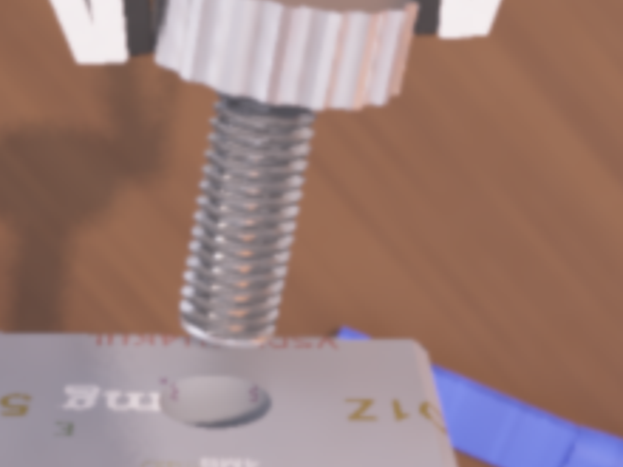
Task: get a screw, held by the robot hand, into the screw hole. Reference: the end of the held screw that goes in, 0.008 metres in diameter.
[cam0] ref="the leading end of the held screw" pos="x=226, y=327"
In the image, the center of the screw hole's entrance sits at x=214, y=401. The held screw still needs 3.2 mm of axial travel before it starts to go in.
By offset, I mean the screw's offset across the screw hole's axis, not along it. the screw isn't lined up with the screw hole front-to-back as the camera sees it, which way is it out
back, away from the camera

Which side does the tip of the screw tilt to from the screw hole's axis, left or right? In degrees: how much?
Left, 8 degrees

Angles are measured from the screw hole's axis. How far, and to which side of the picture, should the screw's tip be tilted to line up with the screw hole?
8° to the right

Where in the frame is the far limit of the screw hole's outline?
x=215, y=375

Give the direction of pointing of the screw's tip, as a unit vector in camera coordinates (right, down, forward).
[-0.18, 0.87, 0.45]

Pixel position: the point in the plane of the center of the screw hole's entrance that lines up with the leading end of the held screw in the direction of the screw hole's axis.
x=225, y=362

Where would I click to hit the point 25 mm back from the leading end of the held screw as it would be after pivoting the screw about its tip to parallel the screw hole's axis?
x=233, y=19

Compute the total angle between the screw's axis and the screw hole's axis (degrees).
8 degrees
